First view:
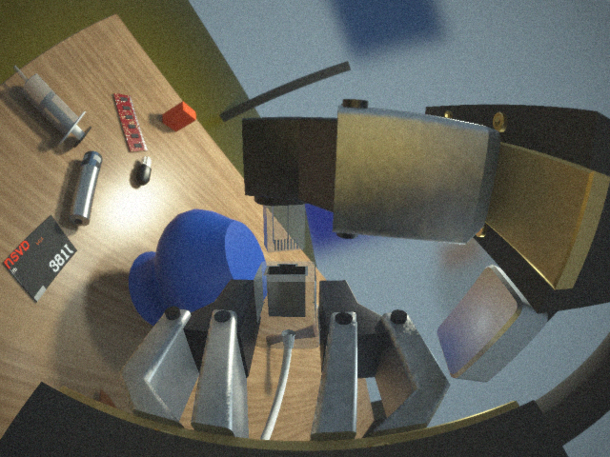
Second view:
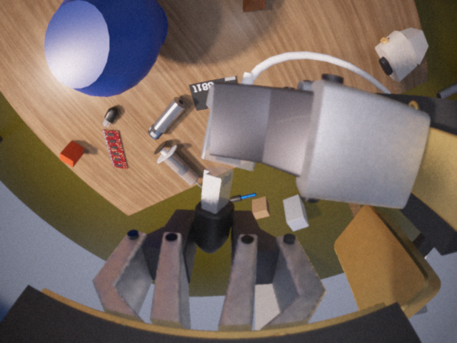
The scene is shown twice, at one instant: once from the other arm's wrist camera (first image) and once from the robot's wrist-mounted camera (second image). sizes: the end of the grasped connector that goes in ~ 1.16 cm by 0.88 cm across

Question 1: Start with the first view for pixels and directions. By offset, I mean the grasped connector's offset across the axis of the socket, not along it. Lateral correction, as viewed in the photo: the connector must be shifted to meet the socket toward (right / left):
Right

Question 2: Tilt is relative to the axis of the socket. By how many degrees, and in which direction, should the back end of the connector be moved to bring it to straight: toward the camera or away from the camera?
4°, away from the camera

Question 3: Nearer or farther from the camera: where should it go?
nearer

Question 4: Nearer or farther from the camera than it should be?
farther

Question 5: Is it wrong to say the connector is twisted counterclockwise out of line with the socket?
No

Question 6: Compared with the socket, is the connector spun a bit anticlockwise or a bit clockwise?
anticlockwise

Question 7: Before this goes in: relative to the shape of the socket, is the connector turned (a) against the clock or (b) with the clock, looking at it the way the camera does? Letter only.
a
